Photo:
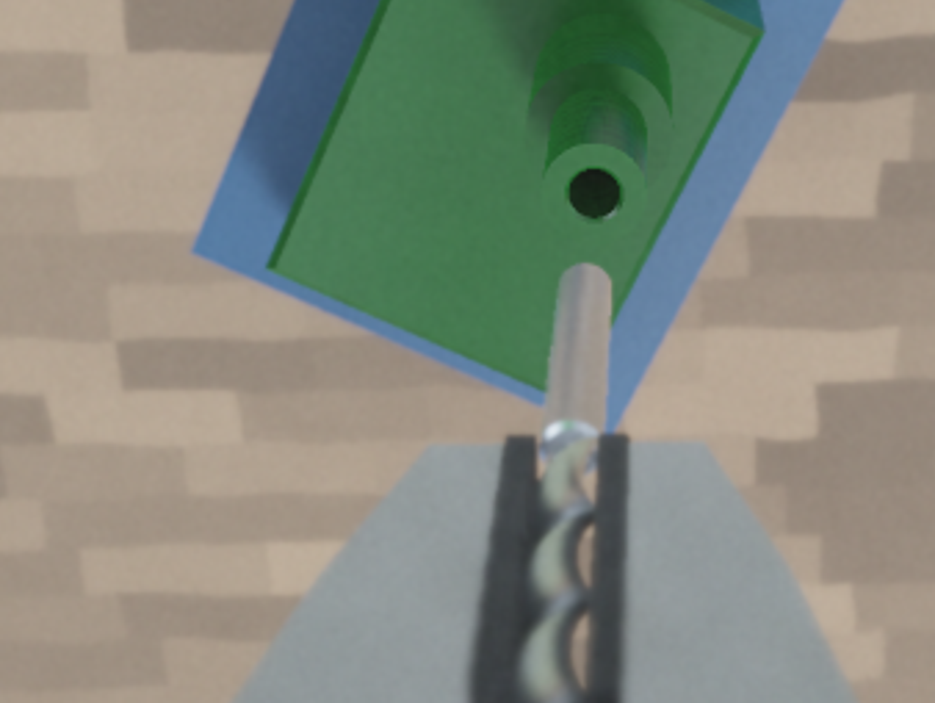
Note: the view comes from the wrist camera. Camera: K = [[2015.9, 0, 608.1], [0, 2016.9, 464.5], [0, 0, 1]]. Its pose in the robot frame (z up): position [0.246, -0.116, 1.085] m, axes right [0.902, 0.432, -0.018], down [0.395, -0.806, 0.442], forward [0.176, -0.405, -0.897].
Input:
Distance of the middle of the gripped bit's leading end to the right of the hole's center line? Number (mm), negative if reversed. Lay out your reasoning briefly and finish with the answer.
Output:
Leading end at (585, 286), hole at (594, 194)
Gap along the axis ≈ 18.4 mm
Pushed straight in, it lands at (592, 193)
Its miss has a component of 1.6 px to the left
Scale that way ≈ 14.06 px/mm
Offset = 1.6 / 14.06 = 0.1 mm
Answer: -0.1
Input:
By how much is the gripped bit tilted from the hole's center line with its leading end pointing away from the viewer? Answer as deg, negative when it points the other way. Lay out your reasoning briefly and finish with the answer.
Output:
If it were straight, the gripped bit would be seen about 21° from end-on
It's seen about 21° from end-on
Its rear end leans 21 - 21 = 0°
Answer: 0
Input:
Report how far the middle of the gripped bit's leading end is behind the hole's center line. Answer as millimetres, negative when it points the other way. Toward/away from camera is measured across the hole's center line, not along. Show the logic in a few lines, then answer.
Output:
Leading end at (585, 286), hole at (594, 194)
Gap along the axis ≈ 18.4 mm
Pushed straight in, it lands at (592, 193)
Its miss has a component of 1.4 px toward the viewer
Scale that way ≈ 13.44 px/mm
Offset = 1.4 / 13.44 = 0.1 mm
Answer: -0.1
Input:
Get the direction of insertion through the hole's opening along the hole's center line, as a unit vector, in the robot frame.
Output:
[0.00, 0.00, -1.00]
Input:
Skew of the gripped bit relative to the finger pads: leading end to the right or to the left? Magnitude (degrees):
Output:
0°
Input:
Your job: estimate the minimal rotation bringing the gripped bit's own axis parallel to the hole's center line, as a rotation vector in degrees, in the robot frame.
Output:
[0, 0, 0]
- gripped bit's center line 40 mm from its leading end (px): (557, 608)
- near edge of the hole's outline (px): (596, 169)
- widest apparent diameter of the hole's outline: 52 px
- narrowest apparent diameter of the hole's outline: 49 px
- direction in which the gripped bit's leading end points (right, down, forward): [0.02, -0.44, 0.90]
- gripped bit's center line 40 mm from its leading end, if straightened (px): (560, 607)
